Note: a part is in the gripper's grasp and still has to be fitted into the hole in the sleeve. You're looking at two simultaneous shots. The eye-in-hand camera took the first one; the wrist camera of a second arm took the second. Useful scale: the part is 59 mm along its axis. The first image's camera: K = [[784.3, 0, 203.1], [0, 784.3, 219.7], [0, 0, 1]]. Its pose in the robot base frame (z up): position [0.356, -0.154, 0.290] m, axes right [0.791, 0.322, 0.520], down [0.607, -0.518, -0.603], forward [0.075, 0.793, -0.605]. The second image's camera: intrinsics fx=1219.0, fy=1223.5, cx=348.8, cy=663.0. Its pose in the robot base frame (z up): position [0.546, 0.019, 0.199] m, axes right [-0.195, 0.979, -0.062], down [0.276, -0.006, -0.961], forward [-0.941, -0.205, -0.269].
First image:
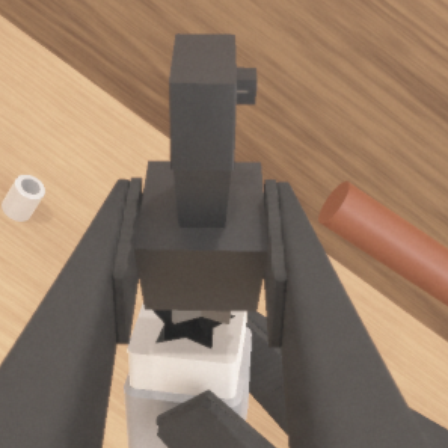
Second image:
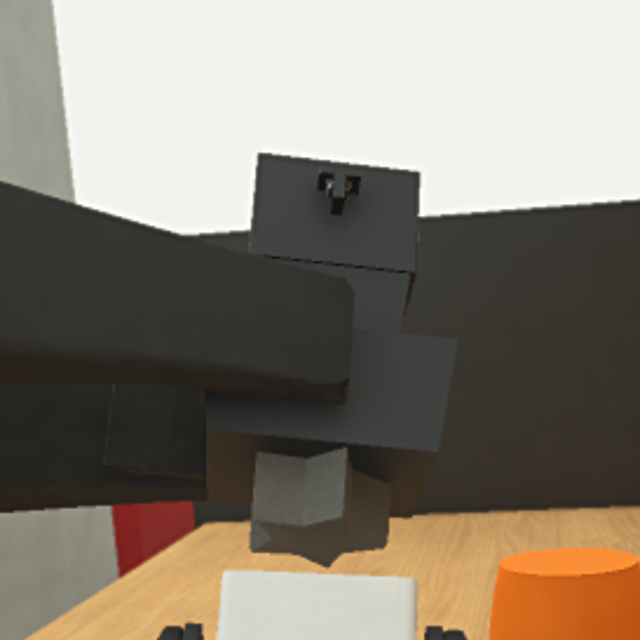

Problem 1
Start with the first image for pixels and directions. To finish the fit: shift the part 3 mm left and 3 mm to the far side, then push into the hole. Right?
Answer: Not yet. Turn the part 7° clockwise, as seen from its rear end. Then make that move, and push it straight in.
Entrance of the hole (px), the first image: (190, 320)
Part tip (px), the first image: (202, 300)
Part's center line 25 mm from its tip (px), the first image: (202, 208)
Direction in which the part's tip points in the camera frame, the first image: [-0.01, 0.84, 0.55]
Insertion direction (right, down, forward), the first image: [0.00, 0.84, 0.55]
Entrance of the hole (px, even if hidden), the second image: (323, 605)
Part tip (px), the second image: (311, 542)
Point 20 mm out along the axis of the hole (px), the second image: (331, 476)
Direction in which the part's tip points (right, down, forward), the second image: [-0.05, 0.96, -0.28]
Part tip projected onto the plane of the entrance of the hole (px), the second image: (308, 597)
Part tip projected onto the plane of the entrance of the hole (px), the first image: (202, 327)
